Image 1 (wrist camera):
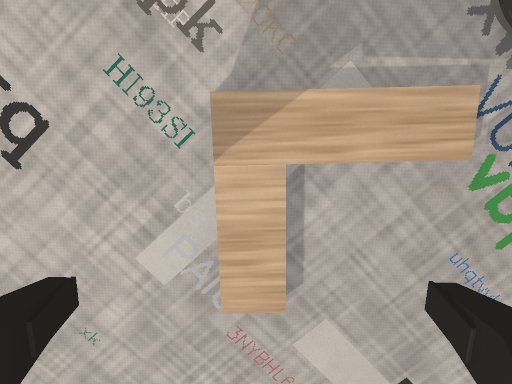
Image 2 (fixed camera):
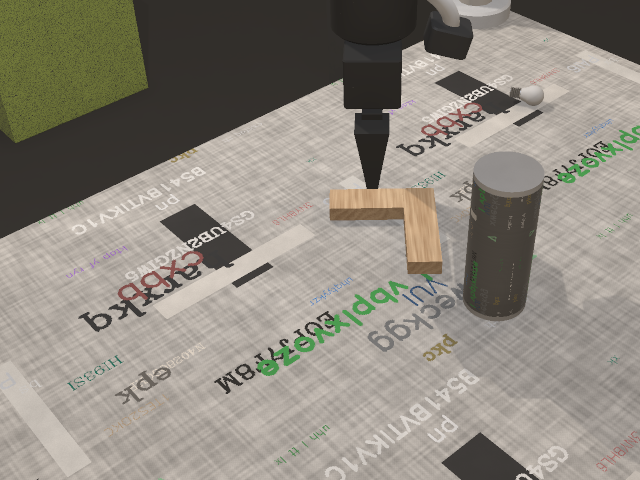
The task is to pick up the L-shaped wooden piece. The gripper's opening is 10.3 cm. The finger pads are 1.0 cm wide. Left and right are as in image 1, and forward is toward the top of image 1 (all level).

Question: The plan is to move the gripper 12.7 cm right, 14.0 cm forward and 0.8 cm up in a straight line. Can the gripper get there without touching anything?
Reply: No
